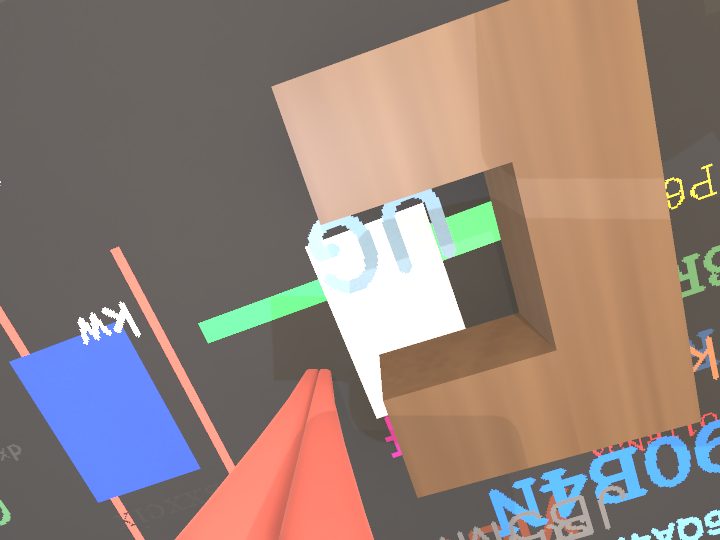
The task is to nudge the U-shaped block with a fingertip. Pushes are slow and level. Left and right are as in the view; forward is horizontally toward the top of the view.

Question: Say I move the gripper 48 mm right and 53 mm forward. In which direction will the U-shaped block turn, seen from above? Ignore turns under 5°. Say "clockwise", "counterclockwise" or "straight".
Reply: clockwise
